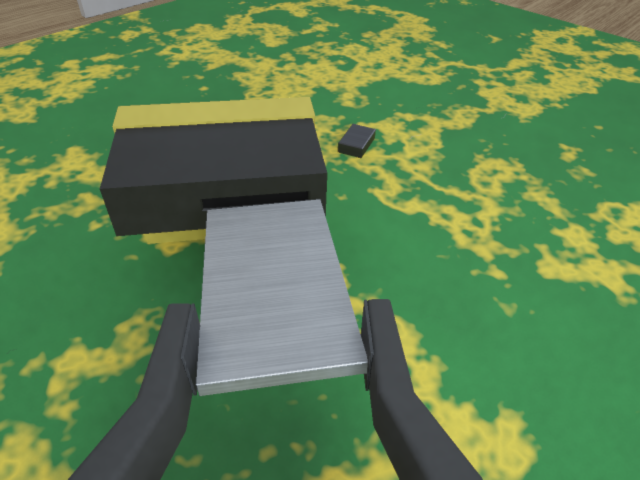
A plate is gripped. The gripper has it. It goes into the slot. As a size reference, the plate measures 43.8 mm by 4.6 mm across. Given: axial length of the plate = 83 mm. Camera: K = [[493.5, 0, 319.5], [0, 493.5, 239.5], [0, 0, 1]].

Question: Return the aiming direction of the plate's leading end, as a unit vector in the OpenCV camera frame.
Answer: [-0.15, -0.57, 0.81]
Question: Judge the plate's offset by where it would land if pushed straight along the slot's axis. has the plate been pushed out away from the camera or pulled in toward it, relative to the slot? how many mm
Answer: pulled in toward the camera, 5.9 mm
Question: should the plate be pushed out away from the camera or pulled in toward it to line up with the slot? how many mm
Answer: pushed out away from the camera, 5.9 mm
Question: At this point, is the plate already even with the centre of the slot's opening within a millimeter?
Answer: No
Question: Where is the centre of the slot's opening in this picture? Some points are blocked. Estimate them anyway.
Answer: (256, 201)
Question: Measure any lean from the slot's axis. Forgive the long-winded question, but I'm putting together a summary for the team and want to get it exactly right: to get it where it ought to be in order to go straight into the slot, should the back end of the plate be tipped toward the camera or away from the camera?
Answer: Away
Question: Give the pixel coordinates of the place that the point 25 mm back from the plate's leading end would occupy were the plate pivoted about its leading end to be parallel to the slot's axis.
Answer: (269, 254)
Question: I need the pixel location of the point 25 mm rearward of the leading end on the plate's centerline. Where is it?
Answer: (269, 246)
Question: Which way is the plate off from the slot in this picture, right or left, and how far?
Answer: Right, 3.1 mm
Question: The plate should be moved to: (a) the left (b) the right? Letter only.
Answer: a
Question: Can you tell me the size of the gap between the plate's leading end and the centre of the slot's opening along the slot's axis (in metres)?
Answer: 0.0130 m
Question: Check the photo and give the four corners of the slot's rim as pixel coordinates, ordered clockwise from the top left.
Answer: (201, 200), (308, 192), (308, 201), (203, 209)
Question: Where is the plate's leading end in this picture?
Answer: (265, 209)
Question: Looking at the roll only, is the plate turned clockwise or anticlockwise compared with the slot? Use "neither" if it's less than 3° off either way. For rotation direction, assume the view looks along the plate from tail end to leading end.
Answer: neither
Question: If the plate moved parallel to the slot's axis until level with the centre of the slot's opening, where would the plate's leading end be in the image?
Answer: (262, 189)
